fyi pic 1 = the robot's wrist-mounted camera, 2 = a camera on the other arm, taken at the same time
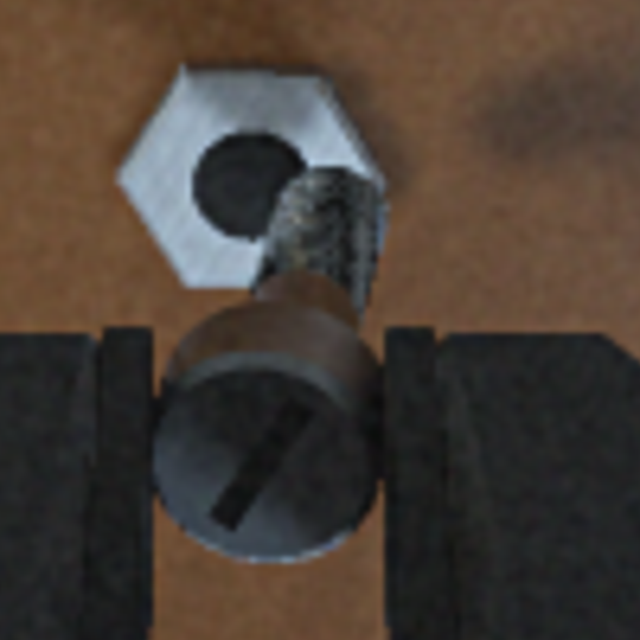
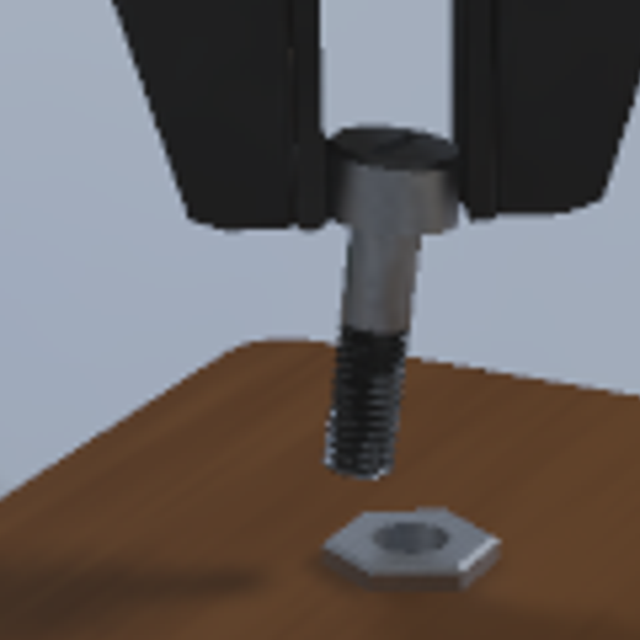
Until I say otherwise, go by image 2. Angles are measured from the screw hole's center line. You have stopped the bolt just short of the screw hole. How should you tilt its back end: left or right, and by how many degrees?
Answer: Left, 6.0°
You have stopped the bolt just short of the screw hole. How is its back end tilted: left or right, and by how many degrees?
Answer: Right, 6.0°
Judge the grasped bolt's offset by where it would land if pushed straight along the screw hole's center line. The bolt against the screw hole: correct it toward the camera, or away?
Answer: away
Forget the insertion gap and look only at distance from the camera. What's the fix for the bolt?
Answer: Move it away from the camera.
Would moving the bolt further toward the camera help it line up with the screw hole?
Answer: No
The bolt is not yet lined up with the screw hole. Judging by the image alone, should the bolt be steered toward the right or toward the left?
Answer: Toward the right
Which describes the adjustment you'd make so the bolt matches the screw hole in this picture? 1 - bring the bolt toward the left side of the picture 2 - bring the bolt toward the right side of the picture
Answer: 2
